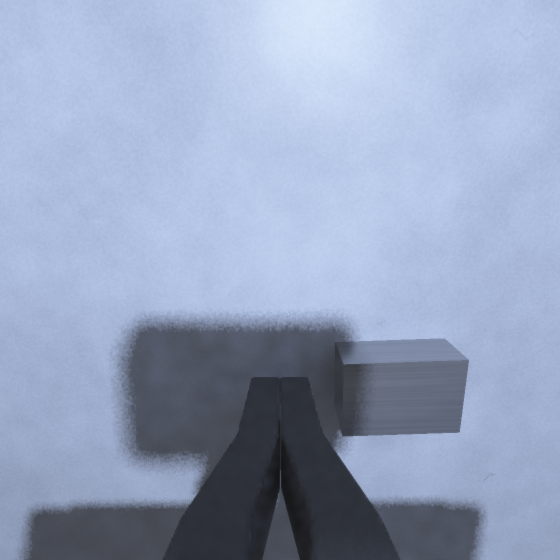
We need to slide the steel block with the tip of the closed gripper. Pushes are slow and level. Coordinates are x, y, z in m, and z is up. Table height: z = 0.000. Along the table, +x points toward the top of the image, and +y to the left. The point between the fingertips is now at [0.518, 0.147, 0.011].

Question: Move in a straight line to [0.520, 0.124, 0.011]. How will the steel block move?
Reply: It slides along with almost no turn.
